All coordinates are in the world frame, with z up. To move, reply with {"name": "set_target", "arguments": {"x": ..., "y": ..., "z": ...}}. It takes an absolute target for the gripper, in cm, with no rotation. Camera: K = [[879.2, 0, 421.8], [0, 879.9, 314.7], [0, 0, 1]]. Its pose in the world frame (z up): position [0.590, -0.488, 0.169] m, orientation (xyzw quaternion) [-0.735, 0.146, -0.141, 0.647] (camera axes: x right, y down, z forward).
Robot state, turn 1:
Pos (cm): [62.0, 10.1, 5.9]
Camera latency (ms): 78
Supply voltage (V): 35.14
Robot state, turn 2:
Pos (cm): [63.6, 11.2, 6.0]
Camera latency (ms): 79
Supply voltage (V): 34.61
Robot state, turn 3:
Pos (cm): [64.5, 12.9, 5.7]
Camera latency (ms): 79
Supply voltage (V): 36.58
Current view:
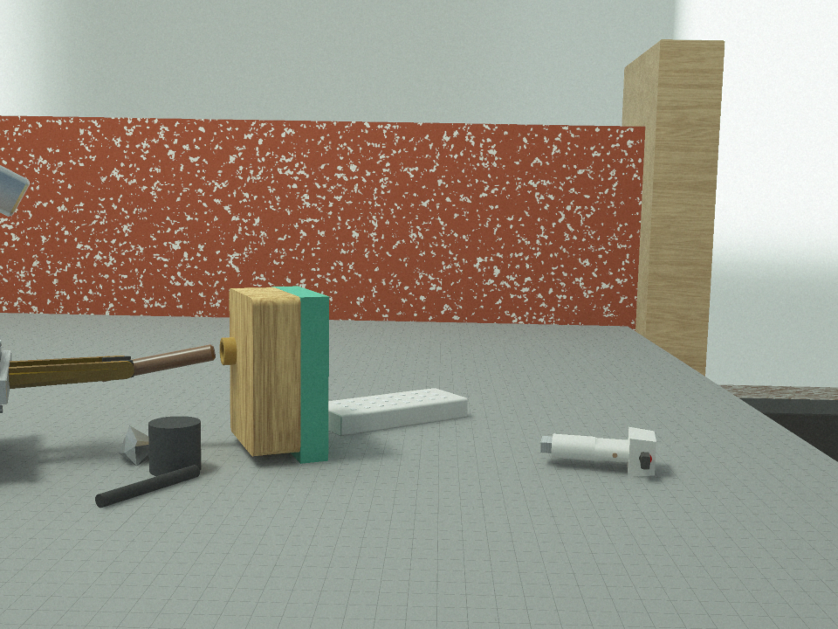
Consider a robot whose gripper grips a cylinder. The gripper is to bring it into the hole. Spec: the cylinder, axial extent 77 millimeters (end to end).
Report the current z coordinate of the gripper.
5.7
